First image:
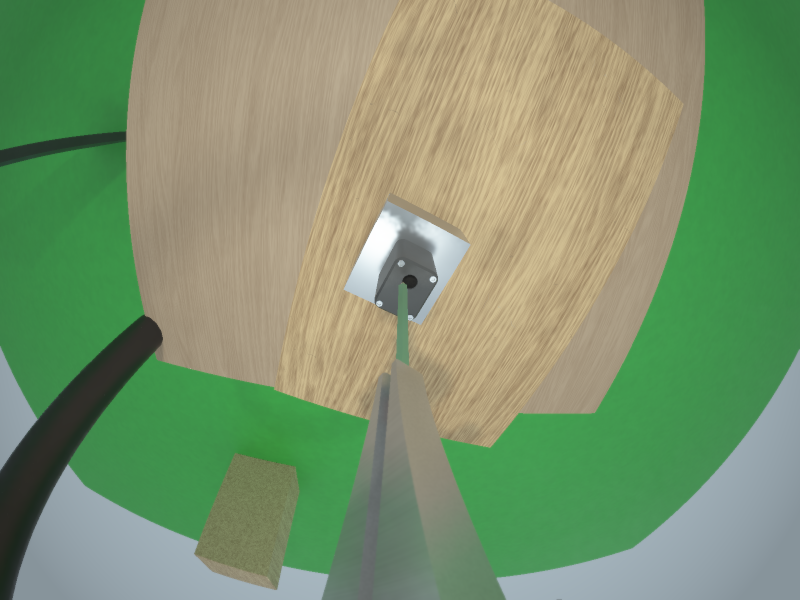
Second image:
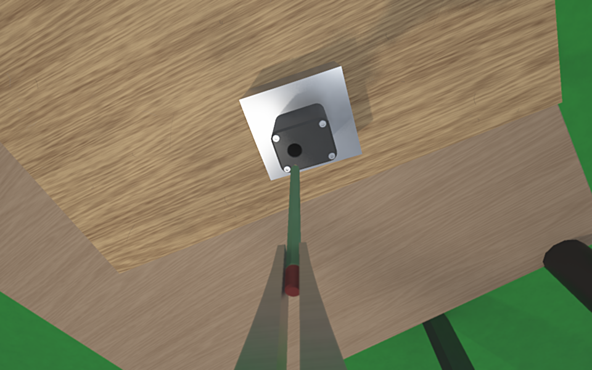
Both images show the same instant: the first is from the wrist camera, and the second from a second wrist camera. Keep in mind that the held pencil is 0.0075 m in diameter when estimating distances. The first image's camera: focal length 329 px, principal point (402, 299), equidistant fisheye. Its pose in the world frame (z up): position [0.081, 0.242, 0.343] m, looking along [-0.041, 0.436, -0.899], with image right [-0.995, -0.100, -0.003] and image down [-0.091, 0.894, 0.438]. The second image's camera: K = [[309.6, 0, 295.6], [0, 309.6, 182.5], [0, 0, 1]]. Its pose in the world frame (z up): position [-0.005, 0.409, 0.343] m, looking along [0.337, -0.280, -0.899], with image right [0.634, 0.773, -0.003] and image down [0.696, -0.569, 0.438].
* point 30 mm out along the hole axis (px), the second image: (294, 163)
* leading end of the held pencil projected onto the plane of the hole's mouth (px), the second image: (295, 158)

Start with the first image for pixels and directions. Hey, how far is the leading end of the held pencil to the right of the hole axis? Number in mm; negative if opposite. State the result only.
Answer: -5.7

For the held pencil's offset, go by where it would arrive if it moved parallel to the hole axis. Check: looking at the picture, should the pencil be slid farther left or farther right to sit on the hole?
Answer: Farther right

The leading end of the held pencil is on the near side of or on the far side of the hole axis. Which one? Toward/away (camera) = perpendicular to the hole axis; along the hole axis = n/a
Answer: near side

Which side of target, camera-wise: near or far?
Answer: Near.
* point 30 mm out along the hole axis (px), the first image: (410, 297)
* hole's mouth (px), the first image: (409, 282)
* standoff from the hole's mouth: 12.9 mm
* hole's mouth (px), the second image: (294, 150)
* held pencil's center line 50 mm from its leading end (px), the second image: (294, 192)
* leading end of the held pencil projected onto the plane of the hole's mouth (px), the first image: (403, 276)
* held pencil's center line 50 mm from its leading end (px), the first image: (402, 311)
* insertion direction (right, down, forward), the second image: [0.00, -0.44, 0.90]
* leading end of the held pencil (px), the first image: (402, 282)
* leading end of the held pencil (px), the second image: (295, 164)
